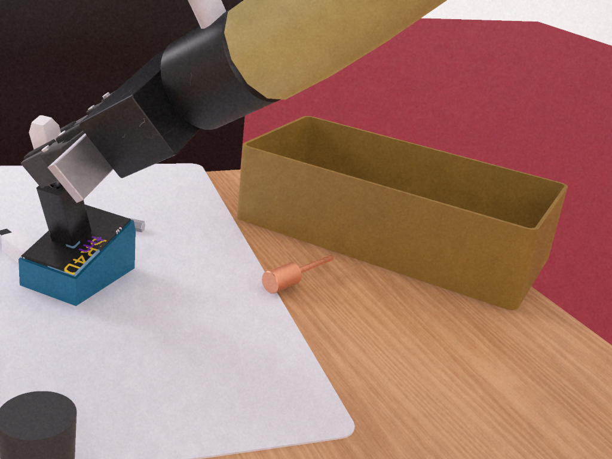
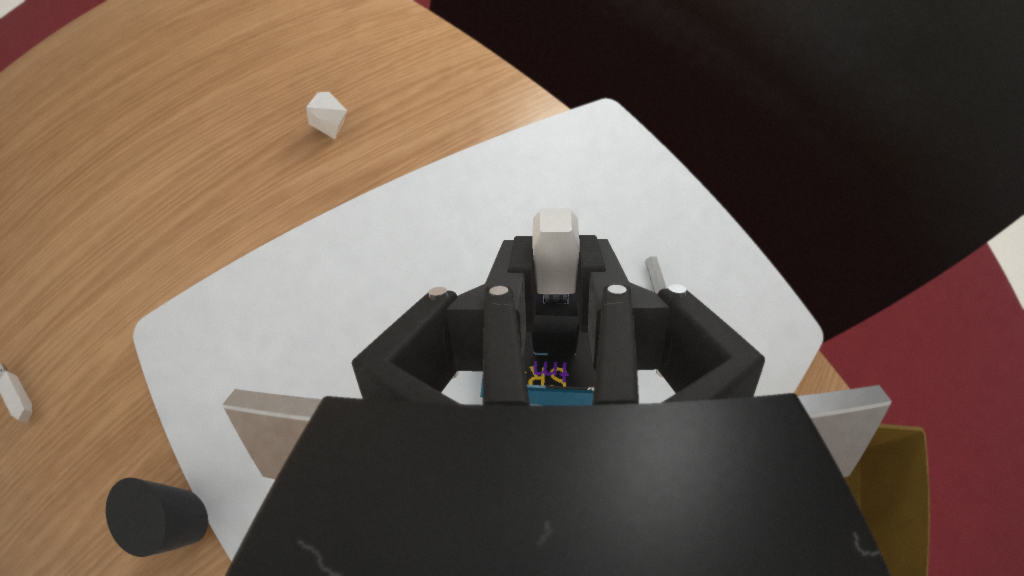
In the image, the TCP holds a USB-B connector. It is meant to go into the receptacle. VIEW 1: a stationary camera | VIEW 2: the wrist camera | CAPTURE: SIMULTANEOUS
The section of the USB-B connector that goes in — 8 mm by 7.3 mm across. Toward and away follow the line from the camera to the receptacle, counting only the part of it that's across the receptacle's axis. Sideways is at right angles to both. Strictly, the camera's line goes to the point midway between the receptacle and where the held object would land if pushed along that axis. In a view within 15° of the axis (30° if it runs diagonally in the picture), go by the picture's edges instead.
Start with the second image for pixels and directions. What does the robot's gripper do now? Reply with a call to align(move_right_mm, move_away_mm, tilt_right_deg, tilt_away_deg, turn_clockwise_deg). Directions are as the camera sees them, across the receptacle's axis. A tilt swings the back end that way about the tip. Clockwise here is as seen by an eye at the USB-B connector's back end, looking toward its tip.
align(0.1, 1.3, 0, 0, 3)
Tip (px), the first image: (58, 182)
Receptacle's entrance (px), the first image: (57, 183)
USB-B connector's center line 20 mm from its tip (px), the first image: (51, 155)
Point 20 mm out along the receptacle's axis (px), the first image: (50, 156)
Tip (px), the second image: (555, 294)
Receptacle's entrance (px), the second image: (556, 293)
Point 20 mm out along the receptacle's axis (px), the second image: (556, 264)
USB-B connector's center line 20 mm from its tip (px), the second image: (555, 266)
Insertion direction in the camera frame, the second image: [0.08, 0.48, 0.87]
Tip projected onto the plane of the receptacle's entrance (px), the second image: (555, 296)
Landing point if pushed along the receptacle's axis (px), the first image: (59, 184)
